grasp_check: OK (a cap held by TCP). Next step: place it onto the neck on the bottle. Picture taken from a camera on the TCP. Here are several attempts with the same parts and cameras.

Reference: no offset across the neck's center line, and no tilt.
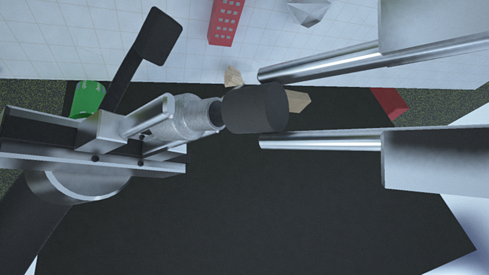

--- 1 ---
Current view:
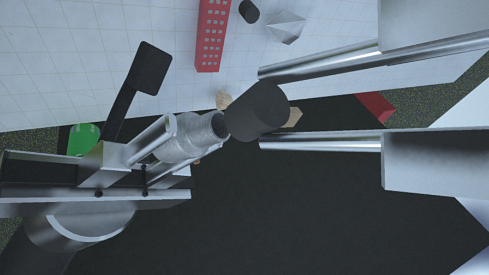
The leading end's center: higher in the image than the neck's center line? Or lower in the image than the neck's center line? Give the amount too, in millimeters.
Lower, 1.3 mm

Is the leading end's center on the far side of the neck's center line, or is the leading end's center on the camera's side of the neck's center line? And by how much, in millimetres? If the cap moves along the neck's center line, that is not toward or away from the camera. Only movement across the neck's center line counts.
Far side, 2.9 mm

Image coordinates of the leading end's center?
[242, 121]

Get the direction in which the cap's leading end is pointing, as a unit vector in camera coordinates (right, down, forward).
[-0.52, 0.27, 0.81]

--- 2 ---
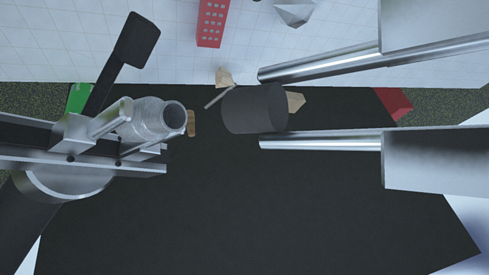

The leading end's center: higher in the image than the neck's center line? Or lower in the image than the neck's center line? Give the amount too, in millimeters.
Lower, 1.6 mm

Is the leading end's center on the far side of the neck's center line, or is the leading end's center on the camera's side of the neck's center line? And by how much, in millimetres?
Far side, 11.3 mm

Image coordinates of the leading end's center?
[234, 111]

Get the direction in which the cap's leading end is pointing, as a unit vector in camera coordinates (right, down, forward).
[-0.84, 0.03, 0.55]

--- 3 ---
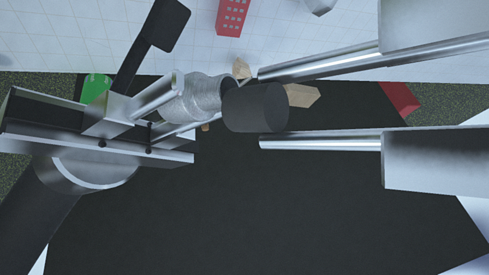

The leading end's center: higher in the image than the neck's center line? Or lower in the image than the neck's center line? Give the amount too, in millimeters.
Lower, 9.8 mm

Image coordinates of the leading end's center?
[236, 110]

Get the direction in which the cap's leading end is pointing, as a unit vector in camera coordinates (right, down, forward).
[-0.78, -0.03, 0.63]

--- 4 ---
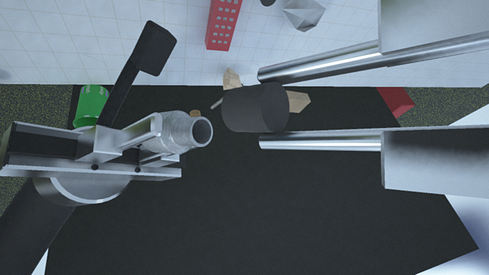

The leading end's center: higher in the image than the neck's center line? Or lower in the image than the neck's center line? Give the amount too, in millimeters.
Higher, 10.2 mm

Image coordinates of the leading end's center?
[236, 110]

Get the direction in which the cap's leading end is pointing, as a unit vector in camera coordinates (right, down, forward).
[-0.74, -0.03, 0.67]

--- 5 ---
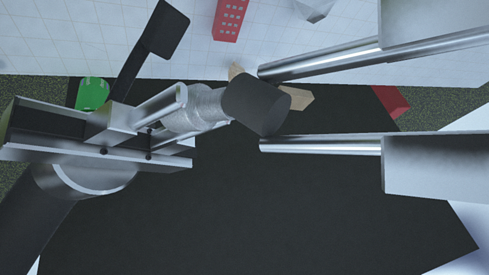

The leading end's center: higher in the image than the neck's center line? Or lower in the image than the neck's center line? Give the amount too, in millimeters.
Higher, 4.2 mm

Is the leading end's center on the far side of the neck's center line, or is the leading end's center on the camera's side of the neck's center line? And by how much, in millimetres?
Camera's side, 3.8 mm

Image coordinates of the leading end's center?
[237, 93]

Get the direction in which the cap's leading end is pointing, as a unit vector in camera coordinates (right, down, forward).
[-0.75, -0.51, 0.42]

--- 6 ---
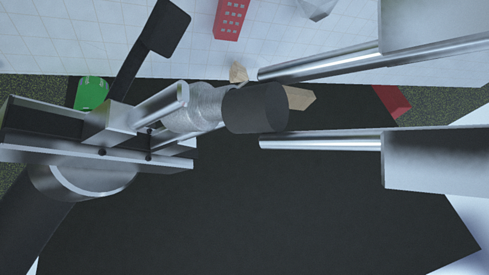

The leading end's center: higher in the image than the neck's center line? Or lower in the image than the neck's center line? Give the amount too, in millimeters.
Lower, 4.7 mm

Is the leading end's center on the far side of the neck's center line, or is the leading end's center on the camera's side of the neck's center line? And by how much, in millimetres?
Camera's side, 1.1 mm

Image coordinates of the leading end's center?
[235, 111]

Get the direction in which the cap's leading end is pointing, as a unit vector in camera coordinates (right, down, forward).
[-0.80, 0.02, 0.60]

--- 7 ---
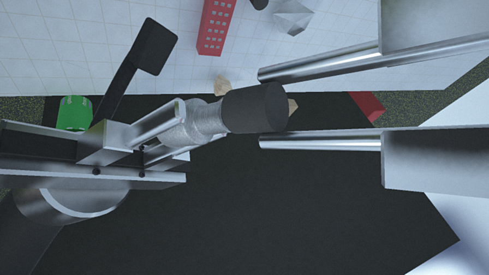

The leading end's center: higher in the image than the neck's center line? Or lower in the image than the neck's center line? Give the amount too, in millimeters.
Higher, 1.5 mm

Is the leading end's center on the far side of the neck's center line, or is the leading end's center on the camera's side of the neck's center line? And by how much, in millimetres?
Camera's side, 5.3 mm

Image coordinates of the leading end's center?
[235, 111]

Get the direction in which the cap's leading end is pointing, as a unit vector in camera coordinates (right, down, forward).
[-0.80, 0.02, 0.60]
